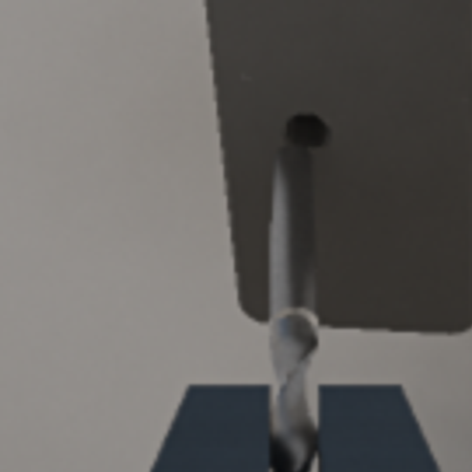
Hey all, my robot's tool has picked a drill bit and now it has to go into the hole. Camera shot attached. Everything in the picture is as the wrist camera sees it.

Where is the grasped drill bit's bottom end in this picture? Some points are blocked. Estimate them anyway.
[293, 158]
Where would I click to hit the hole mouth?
[306, 133]
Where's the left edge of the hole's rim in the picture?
[285, 128]
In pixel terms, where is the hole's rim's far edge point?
[302, 150]
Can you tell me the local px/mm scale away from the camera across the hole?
7.8
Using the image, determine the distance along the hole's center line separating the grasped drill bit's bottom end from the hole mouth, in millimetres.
1.8 mm
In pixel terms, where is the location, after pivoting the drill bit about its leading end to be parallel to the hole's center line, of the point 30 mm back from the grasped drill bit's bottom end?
[237, 381]
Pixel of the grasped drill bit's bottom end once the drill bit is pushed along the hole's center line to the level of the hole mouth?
[295, 148]
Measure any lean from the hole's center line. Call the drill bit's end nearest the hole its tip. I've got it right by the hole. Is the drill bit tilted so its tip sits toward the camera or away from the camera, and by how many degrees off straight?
Tip away from the camera, 3°
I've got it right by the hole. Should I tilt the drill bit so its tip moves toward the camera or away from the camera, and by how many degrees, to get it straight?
Tip toward the camera, 3°
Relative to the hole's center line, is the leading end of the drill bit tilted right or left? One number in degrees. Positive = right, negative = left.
-9
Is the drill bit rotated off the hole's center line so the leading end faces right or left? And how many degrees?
Left, 9°
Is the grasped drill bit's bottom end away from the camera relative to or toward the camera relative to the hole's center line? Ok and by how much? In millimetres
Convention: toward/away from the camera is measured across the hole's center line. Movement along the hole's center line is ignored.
Away, 2.2 mm
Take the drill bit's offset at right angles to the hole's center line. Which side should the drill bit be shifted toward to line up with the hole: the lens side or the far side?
the lens side
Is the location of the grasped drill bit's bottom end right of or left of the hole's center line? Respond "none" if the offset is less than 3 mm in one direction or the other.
none
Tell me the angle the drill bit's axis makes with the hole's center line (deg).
9°
